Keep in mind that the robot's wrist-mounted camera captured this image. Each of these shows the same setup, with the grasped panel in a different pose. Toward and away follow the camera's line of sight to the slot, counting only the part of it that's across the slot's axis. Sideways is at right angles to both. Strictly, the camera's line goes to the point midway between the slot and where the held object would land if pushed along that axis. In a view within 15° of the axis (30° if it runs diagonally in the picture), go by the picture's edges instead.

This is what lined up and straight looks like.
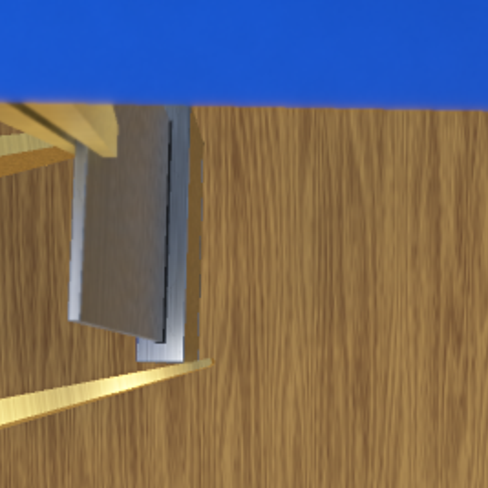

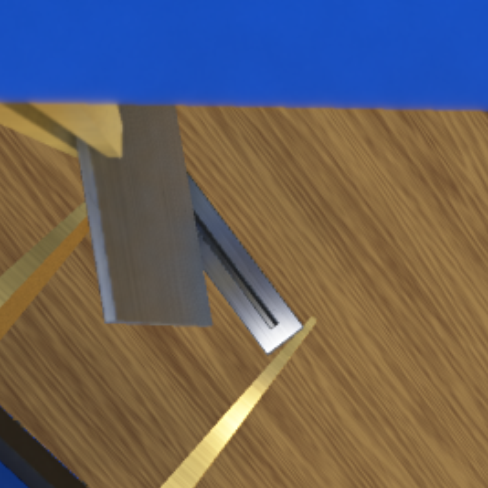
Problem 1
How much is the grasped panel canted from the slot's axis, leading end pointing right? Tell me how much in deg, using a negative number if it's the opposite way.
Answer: +5
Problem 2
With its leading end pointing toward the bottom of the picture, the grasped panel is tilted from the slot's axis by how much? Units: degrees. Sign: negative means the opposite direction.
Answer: -2
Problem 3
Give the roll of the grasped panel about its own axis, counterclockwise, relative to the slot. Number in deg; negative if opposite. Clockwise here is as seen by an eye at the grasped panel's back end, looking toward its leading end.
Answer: -27
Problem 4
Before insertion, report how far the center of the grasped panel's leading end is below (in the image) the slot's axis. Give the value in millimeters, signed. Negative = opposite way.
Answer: -5.5
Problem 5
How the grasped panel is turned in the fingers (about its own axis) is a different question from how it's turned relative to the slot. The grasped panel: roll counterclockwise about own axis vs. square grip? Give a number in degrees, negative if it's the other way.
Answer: +11
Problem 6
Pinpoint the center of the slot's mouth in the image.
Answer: (208, 237)

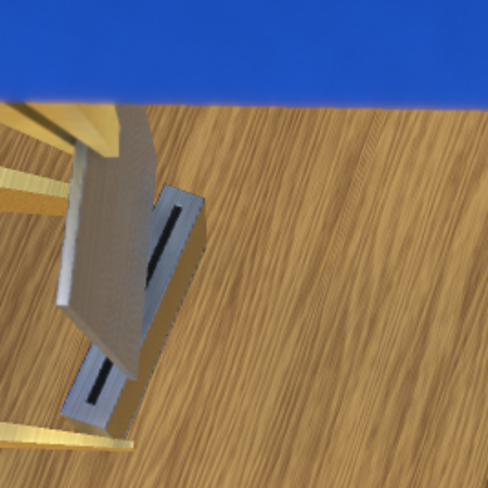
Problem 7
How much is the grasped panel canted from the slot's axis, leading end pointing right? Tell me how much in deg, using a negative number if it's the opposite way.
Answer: +2
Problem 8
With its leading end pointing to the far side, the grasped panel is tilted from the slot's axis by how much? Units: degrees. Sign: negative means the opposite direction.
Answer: +4
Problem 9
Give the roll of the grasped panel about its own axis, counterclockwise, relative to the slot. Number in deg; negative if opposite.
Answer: +17
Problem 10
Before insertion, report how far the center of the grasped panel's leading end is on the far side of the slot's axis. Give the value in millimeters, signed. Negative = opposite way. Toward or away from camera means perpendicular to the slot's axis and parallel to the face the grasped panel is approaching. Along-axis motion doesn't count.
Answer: +5.2
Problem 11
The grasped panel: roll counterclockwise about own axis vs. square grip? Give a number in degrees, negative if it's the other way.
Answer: -2
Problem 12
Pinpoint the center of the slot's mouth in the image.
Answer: (136, 299)

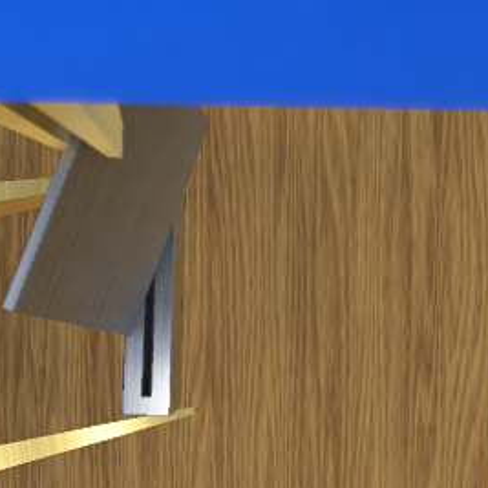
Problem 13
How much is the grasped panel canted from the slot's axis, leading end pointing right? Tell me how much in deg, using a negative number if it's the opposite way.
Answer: +4
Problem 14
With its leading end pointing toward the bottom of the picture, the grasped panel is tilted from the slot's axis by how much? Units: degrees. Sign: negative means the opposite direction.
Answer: 0
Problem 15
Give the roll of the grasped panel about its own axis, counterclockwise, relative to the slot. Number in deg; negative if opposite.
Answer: -18
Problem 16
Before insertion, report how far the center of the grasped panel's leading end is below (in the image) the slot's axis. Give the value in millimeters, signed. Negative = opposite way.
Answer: -15.9
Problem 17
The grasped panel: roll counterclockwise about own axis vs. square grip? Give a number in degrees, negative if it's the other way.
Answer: -18
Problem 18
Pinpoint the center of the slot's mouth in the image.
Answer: (149, 283)

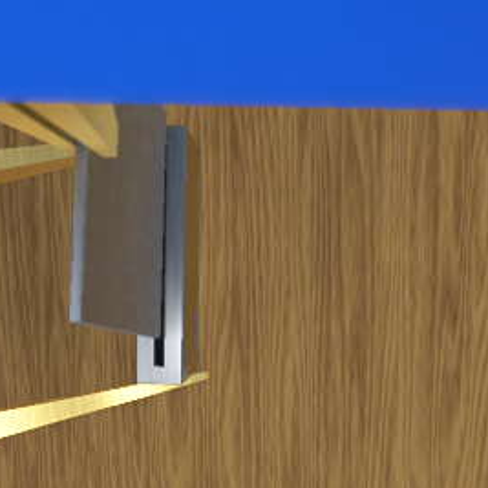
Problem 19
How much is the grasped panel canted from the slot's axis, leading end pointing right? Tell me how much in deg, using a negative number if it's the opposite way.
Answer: -1
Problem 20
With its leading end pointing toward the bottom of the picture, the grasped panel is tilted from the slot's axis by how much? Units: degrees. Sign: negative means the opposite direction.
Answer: +5
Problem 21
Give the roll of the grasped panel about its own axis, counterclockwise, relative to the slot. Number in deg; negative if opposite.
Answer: 0
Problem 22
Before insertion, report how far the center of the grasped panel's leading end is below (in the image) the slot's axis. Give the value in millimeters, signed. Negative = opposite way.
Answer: -8.6
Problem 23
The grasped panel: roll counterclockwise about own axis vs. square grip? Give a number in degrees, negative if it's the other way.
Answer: 0
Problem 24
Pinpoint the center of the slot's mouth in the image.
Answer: (160, 254)

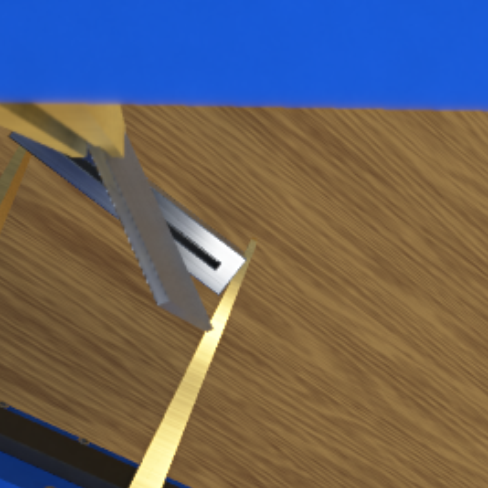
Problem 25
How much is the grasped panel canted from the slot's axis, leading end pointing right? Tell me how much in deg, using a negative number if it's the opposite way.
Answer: +4
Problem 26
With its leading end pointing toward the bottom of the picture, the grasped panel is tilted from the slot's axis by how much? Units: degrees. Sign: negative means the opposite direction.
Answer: +12
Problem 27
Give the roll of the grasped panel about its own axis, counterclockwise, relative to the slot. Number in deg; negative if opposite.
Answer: -28
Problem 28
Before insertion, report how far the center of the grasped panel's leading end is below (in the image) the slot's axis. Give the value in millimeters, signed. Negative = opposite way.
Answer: +8.7
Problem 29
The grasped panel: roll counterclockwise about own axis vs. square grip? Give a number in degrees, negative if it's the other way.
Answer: +25
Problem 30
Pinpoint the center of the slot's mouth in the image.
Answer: (129, 199)

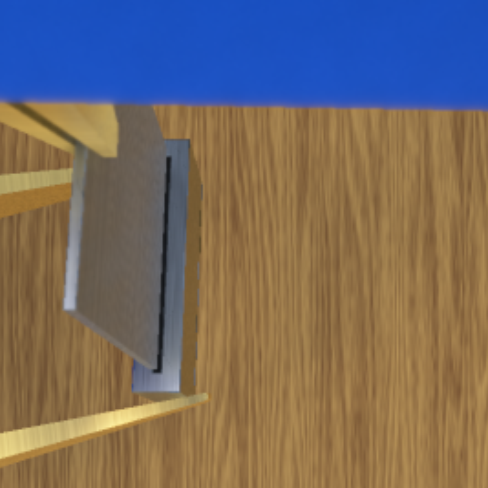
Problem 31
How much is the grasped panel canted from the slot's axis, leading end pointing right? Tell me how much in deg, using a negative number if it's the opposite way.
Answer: 0
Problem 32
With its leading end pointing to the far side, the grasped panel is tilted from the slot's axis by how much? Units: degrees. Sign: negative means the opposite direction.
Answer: 0
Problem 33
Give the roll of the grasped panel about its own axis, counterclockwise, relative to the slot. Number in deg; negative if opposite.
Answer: 0
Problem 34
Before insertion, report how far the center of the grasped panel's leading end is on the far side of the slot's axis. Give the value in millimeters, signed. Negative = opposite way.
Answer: 0.0
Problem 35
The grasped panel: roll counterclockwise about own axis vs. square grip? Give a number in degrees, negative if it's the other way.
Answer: 0
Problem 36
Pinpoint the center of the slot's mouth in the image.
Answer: (161, 260)

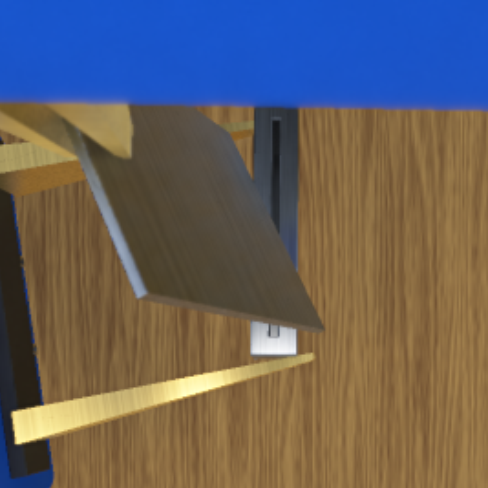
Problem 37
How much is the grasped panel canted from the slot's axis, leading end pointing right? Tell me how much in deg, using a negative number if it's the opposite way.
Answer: +21
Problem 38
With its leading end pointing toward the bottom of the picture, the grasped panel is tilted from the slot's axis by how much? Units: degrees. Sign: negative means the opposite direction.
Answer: 0
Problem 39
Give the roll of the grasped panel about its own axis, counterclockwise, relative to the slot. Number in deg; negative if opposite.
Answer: +27
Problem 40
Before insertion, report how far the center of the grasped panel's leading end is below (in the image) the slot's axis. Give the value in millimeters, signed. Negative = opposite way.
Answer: +3.6
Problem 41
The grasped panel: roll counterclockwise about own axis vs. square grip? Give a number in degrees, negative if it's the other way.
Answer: +27
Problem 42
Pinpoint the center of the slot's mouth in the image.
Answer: (275, 225)
